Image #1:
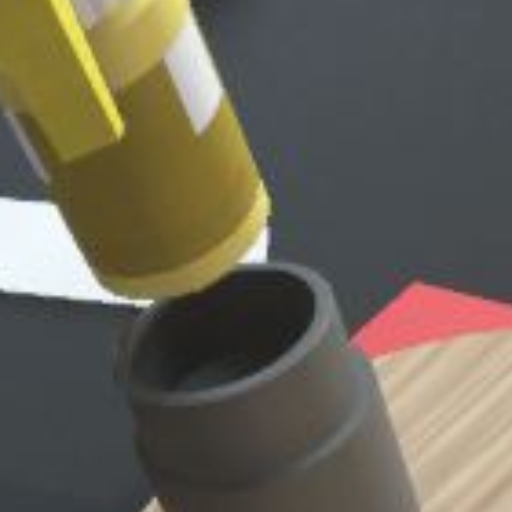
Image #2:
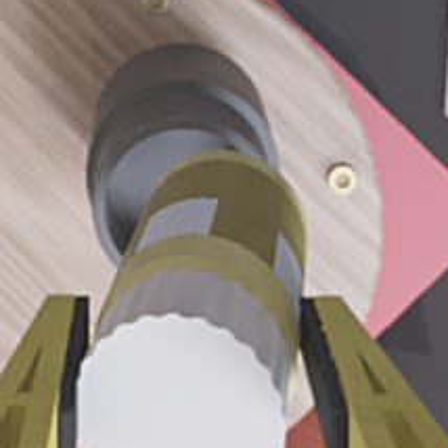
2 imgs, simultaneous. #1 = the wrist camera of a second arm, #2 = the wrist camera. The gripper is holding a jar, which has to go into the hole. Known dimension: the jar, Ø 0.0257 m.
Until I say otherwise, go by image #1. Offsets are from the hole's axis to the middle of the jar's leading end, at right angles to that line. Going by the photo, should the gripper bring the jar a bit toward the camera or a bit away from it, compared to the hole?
A bit toward the camera, 6.8 mm.
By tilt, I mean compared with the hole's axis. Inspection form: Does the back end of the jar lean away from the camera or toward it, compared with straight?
The back end leans 8.9° toward the camera.
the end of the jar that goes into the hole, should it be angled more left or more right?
left
